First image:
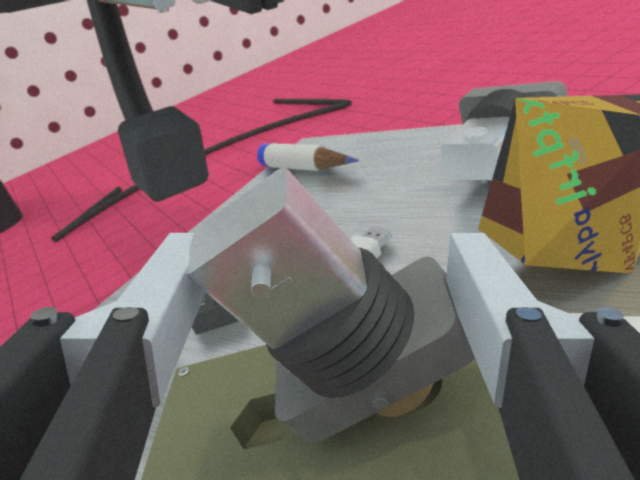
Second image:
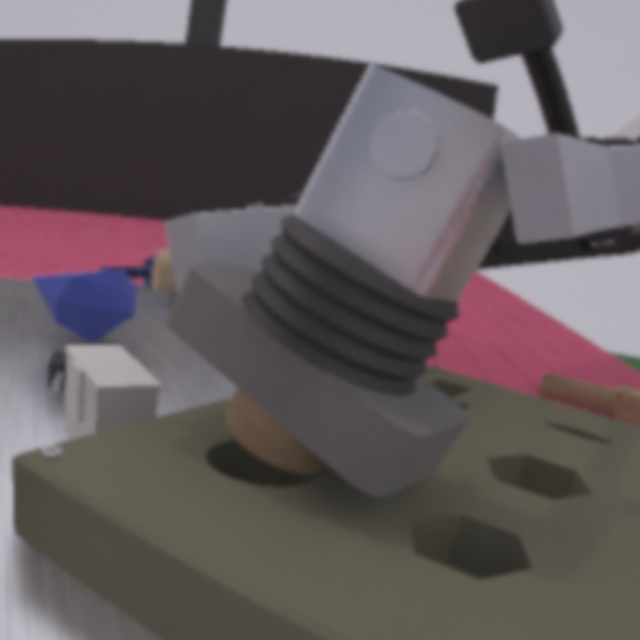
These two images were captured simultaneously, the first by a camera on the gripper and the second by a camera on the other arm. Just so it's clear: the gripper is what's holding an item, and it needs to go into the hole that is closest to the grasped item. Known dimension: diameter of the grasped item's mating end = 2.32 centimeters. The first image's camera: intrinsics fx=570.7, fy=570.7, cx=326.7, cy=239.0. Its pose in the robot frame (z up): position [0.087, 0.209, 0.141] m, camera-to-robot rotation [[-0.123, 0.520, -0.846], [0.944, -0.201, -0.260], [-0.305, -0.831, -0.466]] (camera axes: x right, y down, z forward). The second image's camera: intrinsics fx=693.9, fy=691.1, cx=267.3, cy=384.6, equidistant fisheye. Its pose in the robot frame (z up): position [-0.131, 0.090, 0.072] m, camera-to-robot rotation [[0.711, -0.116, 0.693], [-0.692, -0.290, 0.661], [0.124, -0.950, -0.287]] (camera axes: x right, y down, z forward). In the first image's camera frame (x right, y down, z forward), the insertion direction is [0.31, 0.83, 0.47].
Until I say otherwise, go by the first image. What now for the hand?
Tilt the item's back end 20° right and 4° farther from the camera, pivoting on its lower end. Shift the item 3.2 mm farther from the camera. Then guide it straight in.
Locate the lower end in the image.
(401, 381)
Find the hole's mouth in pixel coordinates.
(403, 384)
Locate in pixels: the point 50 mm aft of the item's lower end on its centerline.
(295, 277)
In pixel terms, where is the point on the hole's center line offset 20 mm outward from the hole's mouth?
(386, 334)
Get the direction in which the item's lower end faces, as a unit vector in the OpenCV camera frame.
[0.60, 0.64, 0.48]
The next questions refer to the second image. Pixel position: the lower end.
(276, 438)
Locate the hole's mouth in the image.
(264, 461)
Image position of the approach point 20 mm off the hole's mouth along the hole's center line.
(277, 365)
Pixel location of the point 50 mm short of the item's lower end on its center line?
(398, 215)
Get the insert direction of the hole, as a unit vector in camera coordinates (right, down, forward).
[-0.12, 0.95, 0.29]
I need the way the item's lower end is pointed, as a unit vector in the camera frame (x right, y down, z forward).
[-0.43, 0.82, 0.37]
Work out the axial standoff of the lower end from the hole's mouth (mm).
4.3 mm
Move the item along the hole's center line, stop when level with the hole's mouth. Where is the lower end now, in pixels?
(273, 457)
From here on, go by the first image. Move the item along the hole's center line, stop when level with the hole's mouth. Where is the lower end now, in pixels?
(405, 392)
